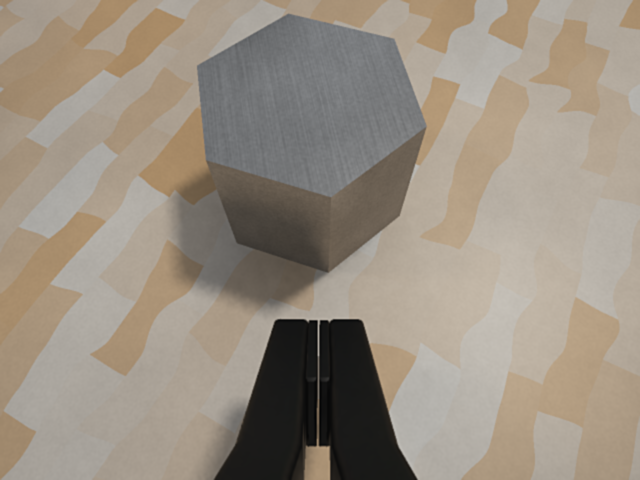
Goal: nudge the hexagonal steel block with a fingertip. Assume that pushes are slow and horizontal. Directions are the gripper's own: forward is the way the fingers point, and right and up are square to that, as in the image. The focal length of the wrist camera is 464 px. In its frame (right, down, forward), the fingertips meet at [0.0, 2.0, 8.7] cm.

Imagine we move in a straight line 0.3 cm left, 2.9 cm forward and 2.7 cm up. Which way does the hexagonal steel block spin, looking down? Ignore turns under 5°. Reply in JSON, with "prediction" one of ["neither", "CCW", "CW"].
{"prediction": "neither"}

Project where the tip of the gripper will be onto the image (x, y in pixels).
[307, 174]

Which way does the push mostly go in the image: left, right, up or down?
up

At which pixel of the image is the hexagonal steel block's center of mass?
[309, 149]

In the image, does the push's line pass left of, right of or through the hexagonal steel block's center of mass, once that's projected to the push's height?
Through it
